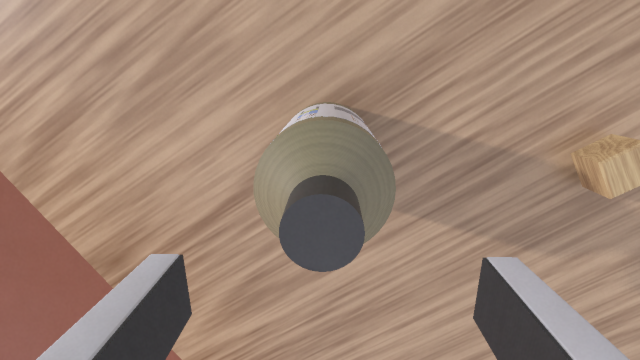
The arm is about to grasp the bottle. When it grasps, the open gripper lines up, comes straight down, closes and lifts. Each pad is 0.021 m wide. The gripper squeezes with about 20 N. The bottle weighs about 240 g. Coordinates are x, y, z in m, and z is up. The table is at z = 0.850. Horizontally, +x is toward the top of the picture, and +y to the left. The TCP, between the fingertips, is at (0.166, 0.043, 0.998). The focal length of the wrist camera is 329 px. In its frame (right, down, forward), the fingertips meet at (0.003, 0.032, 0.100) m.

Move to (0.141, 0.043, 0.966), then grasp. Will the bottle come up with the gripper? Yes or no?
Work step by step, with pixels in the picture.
Open fingertips: (225, 291) and (435, 294)
Their height above the table: 0.116 m
Way in: clear.
Between the pads: nothing. They close 0.013 m to the side of it.
Answer: No

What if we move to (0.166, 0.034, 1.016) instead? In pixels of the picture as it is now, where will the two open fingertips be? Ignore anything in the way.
(195, 328) and (547, 334)

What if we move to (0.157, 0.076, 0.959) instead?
(153, 248) and (357, 250)

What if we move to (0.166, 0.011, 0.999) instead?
(289, 289) and (588, 293)

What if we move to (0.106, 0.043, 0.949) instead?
(242, 329) and (418, 331)

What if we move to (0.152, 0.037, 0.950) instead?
(248, 248) and (442, 250)

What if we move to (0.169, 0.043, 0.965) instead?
(220, 229) and (442, 231)

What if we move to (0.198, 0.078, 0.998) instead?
(51, 186) and (364, 187)
